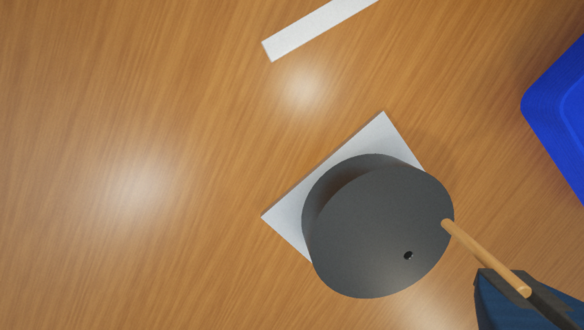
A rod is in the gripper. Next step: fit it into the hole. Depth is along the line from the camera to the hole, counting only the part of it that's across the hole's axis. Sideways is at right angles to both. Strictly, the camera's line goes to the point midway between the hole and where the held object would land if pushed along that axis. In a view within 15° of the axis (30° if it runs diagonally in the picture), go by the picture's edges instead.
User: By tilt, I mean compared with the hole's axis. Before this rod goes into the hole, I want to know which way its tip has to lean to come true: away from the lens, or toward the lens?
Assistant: Toward the lens
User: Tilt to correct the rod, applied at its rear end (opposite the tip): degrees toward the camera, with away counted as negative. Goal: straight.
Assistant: -8°
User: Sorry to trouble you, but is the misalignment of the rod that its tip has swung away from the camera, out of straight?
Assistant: Yes
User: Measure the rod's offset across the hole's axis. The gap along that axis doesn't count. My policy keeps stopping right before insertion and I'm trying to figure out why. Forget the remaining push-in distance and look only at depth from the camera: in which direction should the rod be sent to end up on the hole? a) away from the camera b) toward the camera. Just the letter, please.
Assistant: a
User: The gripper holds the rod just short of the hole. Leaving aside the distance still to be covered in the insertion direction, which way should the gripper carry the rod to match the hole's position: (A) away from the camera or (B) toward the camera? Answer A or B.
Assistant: A
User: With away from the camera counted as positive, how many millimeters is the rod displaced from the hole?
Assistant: -25.5 mm
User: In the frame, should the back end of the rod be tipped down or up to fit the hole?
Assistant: up
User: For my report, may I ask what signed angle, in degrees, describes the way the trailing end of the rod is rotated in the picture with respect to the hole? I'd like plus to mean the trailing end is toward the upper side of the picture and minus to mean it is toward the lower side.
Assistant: -7°
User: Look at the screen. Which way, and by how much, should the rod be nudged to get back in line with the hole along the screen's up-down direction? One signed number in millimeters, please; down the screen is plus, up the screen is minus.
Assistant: +27.2 mm
